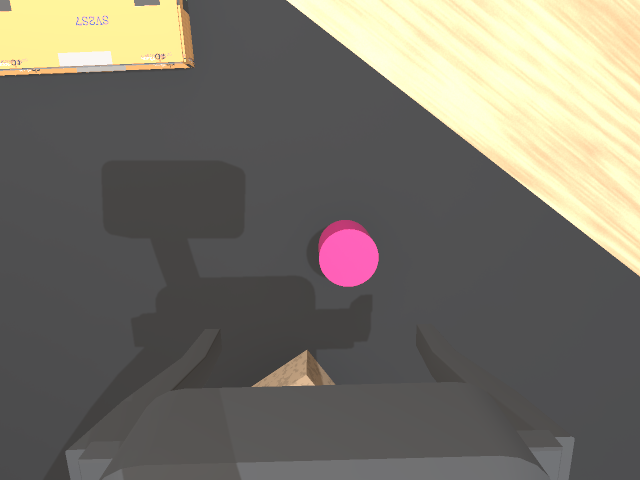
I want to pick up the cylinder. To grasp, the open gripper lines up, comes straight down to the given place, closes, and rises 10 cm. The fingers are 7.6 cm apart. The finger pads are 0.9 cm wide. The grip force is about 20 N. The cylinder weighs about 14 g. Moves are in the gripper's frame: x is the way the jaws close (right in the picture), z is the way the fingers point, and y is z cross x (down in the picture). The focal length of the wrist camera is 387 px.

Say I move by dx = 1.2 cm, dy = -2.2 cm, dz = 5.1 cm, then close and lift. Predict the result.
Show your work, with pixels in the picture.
Open fingertips: (264, 250) and (414, 247)
Their height above the table: 1.0 cm
Way in: clear.
The fingers overlap it by 1.4 cm from their tips.
Width at the pads: 2.8 cm
Once gripped, the pads press on it head-on.
Weight: about 14 g
Center of mass: (346, 251), 0.1 cm horizontally from the middle of where it's gripped
The pads can hold that.
Answer: It's held firmly, and lifts cleanly.

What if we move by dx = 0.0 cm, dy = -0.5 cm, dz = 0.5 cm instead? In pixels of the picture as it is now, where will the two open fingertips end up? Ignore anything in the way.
(223, 320) and (413, 316)

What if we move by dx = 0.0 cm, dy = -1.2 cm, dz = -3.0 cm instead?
(195, 349) and (442, 343)
